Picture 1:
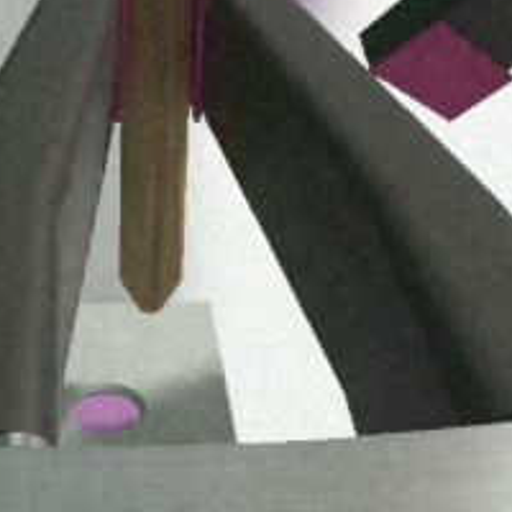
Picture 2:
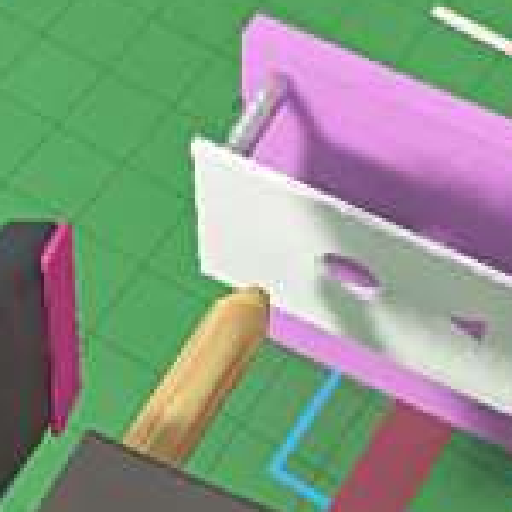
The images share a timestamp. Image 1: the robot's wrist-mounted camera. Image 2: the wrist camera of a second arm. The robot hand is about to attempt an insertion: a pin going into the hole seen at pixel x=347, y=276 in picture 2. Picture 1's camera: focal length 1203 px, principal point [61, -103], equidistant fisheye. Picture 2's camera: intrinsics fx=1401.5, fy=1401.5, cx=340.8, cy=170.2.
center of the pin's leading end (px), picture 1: [149, 307]
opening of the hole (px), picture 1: [105, 407]
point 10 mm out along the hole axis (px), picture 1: [106, 361]
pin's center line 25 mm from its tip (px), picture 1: [153, 175]
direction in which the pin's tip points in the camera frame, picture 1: [0.01, 0.97, 0.24]
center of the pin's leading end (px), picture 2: [260, 291]
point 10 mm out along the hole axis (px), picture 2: [322, 322]
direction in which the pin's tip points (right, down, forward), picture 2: [0.48, -0.73, 0.48]
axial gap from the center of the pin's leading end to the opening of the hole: 13.1 mm
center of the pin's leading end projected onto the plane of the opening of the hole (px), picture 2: [295, 231]
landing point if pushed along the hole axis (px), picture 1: [147, 367]
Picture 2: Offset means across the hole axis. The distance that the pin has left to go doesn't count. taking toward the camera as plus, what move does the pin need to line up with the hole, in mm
-5.2 mm
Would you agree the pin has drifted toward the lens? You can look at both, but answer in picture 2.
Yes
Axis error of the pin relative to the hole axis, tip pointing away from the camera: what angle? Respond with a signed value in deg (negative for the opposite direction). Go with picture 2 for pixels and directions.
-1.0
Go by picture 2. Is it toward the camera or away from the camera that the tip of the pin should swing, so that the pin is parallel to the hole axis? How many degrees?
1.0° away
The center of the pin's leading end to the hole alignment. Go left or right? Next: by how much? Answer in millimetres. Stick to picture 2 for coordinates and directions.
11.9 mm right
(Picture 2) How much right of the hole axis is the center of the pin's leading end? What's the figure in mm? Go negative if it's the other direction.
-11.9
